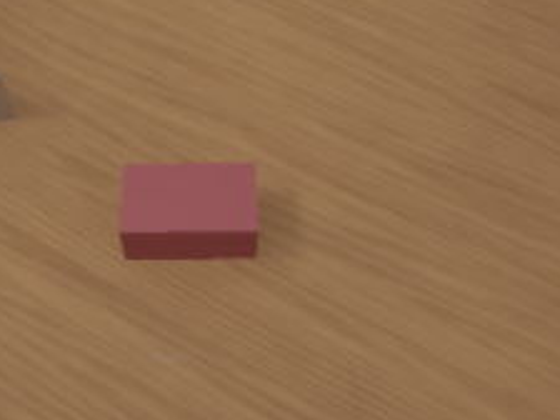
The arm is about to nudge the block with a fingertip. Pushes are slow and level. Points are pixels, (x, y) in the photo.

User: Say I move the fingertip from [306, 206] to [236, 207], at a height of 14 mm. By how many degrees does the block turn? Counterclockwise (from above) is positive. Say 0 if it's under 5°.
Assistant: 0
